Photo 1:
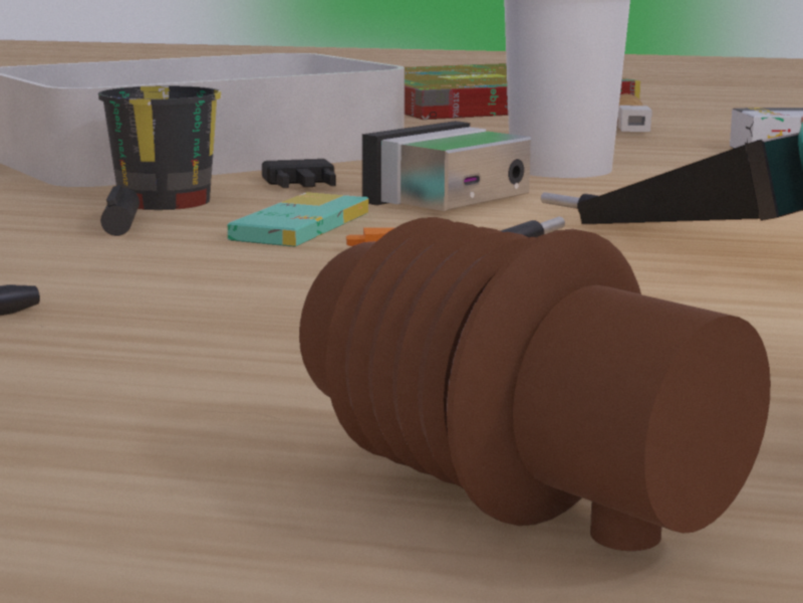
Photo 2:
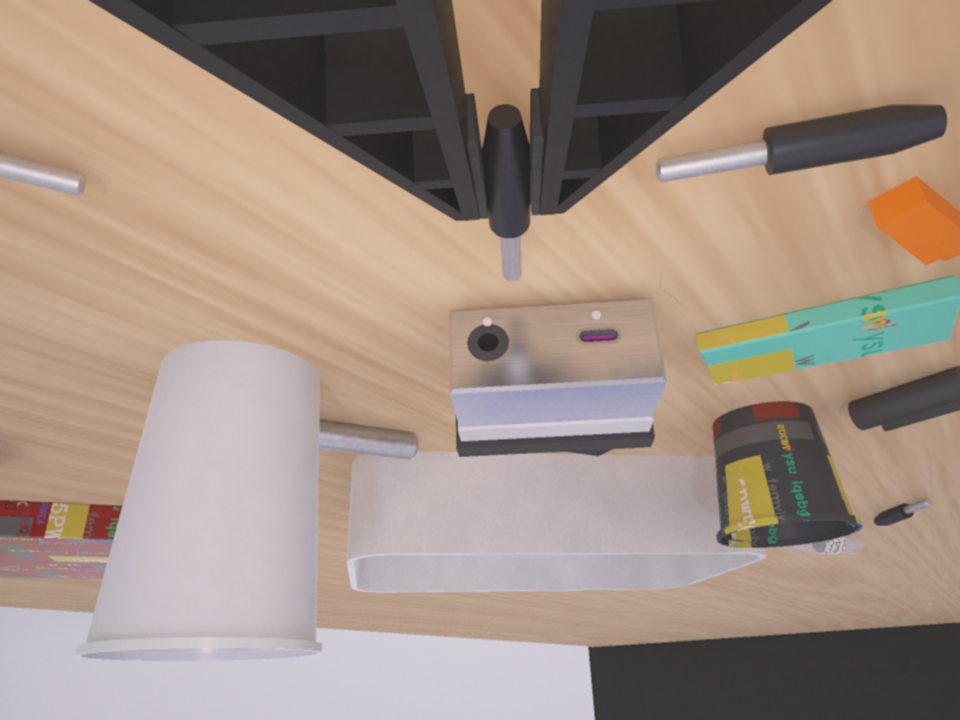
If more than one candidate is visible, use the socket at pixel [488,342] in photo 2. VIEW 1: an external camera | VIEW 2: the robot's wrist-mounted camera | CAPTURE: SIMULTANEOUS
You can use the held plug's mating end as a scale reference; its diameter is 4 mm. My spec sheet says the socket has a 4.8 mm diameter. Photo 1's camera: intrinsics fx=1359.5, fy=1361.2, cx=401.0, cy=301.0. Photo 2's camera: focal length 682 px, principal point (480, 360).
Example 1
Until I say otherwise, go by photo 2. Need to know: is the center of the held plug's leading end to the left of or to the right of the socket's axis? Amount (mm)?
6.7 mm right
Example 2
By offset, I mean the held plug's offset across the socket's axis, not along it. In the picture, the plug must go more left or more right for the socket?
More left
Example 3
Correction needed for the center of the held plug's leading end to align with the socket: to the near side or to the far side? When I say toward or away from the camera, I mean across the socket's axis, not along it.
Near side
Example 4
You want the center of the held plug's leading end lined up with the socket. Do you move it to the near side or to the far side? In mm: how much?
6.0 mm to the near side
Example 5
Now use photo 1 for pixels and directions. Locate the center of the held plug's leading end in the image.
(542, 197)
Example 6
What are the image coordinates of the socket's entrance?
(516, 171)
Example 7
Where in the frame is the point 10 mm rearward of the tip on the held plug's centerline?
(565, 201)
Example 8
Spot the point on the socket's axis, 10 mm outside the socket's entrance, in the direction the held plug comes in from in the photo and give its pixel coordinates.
(537, 175)
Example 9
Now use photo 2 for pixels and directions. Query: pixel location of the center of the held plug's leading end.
(512, 274)
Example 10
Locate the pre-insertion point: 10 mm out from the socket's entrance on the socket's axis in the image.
(485, 320)
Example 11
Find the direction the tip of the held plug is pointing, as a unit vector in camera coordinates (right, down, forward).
[0.07, 0.43, 0.90]
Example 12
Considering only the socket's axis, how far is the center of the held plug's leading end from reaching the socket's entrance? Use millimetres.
17.5 mm
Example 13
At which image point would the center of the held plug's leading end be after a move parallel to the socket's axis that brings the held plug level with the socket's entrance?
(514, 316)
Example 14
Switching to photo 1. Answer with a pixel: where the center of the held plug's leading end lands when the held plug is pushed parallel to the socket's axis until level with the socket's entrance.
(504, 191)
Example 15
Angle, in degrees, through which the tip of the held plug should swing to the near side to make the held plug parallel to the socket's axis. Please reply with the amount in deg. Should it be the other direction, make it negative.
0
